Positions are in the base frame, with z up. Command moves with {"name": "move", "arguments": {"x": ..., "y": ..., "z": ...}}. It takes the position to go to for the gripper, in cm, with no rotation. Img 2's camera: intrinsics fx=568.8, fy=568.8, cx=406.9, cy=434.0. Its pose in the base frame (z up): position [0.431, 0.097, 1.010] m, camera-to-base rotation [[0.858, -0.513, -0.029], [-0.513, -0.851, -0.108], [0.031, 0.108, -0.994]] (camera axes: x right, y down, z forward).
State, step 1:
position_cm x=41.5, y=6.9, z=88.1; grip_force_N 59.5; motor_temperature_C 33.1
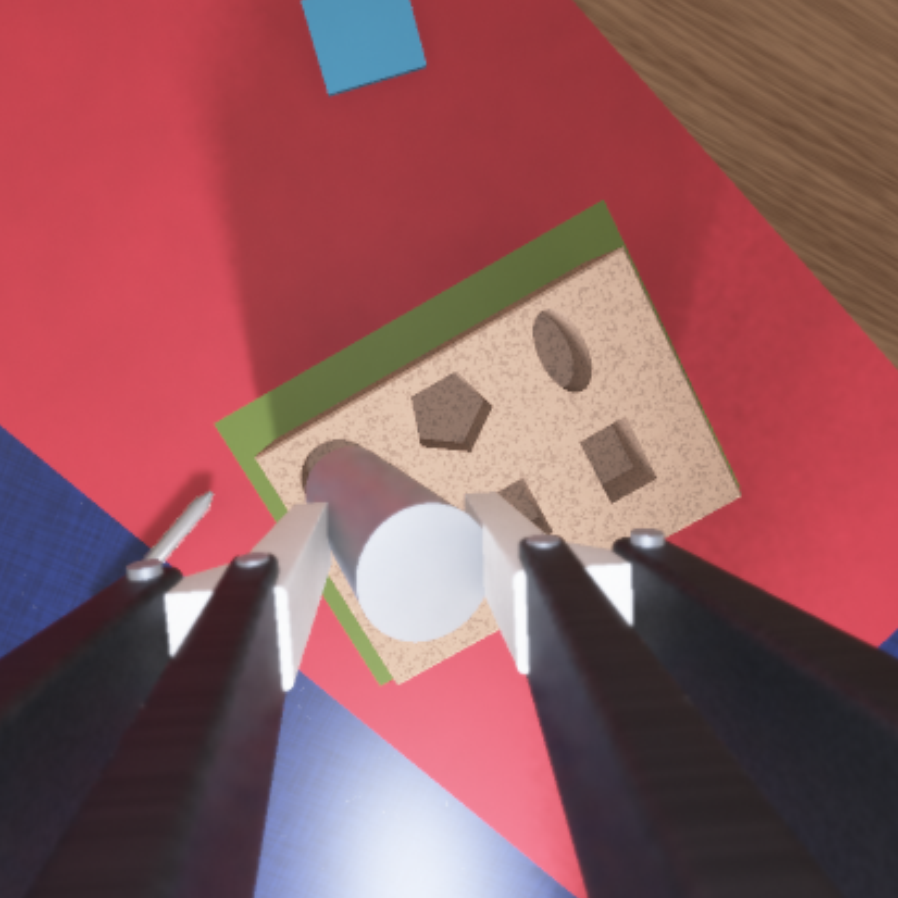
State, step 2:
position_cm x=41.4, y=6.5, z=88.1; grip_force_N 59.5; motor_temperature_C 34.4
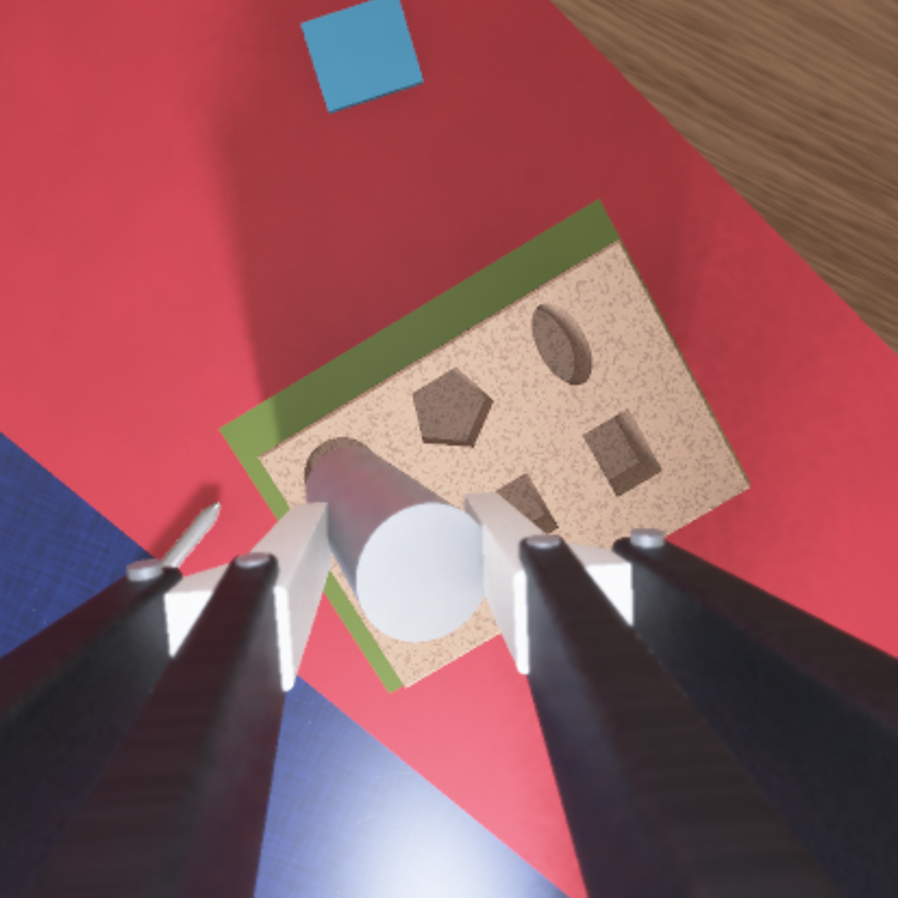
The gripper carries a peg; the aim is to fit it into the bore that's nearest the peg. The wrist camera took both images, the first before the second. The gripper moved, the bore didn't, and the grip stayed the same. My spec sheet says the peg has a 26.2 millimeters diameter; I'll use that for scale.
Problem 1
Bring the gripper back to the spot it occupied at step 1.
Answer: {"name": "move", "arguments": {"x": 41.5, "y": 6.9, "z": 88.1}}

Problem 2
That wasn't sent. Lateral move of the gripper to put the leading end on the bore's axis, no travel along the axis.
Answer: {"name": "move", "arguments": {"x": 41.0, "y": 6.7, "z": 88.1}}

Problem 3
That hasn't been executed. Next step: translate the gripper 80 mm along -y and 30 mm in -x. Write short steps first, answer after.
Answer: Now at x=41.4, y=6.5, z=88.1
Move by x=-3.0, y=-8.0, z=0.0
x: 41.4 - 3.0 = 38.4
y: 6.5 - 8.0 = -1.5
z: 88.1 + 0.0 = 88.1
=> {"name": "move", "arguments": {"x": 38.4, "y": -1.5, "z": 88.1}}
